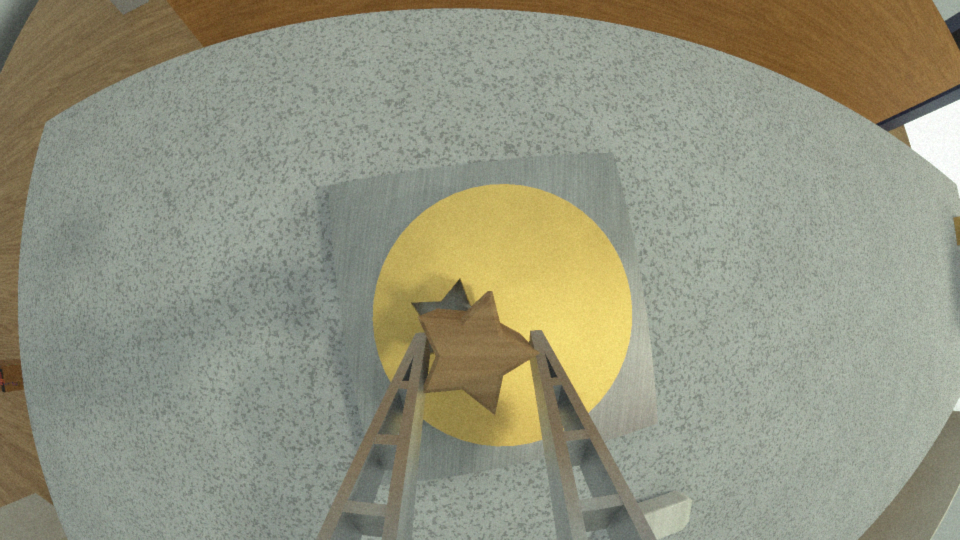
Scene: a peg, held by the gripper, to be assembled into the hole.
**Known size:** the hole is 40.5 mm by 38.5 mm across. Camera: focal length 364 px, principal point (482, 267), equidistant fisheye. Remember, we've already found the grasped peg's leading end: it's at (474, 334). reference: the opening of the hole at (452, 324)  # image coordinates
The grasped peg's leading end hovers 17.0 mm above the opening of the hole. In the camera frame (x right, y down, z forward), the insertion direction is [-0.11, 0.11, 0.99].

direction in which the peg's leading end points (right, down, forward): [-0.01, 0.07, 1.00]
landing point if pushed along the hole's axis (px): (471, 331)

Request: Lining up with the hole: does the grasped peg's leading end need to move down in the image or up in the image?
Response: up

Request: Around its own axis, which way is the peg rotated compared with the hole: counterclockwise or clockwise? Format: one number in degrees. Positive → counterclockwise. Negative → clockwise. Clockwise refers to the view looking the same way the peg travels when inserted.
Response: -7.9

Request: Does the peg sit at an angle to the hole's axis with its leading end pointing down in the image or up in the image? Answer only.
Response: up

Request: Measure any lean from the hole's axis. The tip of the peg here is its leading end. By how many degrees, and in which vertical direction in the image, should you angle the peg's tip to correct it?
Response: 2.3° down

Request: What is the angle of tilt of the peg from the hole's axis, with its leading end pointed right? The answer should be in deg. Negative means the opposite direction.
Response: 5.3

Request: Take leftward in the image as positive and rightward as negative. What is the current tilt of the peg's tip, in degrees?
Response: -5.3°
